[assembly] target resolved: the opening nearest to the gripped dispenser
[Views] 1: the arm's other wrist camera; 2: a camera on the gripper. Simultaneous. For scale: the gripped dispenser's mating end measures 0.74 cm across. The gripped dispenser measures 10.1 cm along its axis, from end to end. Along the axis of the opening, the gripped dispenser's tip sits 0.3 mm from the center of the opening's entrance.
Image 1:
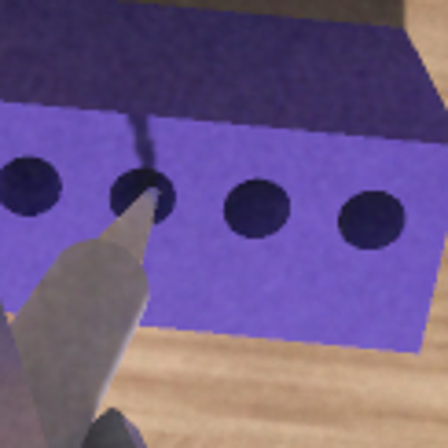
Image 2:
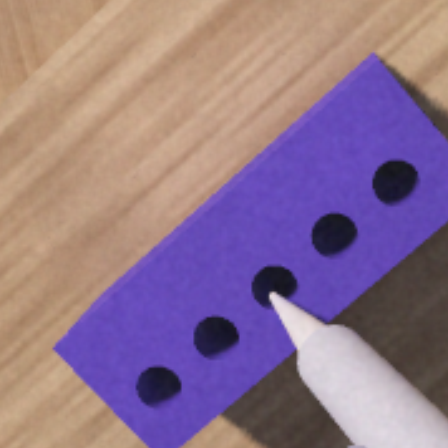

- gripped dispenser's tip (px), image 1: [152, 193]
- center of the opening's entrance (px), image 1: [142, 197]
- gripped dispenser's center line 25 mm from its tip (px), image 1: [122, 245]
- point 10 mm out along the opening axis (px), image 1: [145, 233]
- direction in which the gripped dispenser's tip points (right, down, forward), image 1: [0.25, -0.23, 0.94]
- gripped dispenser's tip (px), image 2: [273, 296]
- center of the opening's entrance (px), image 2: [274, 287]
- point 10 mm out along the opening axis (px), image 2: [271, 300]
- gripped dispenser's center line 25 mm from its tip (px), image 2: [305, 330]
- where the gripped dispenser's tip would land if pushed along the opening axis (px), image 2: [273, 295]
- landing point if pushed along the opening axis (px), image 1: [152, 192]

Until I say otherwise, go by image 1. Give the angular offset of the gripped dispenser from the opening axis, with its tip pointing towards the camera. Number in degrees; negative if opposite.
-12

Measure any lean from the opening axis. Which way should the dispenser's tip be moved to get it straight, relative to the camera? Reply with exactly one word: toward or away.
toward

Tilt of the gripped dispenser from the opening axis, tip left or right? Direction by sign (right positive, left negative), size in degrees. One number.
9

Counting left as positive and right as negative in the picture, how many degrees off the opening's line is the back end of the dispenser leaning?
9°

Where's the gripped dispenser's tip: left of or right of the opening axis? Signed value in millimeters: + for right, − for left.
1.3

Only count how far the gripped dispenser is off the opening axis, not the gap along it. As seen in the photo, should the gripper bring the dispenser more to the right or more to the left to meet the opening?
It should bring it more to the left.

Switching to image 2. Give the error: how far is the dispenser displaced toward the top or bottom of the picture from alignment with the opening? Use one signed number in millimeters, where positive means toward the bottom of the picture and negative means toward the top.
+1.5 mm

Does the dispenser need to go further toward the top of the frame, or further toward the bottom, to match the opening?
Further toward the top
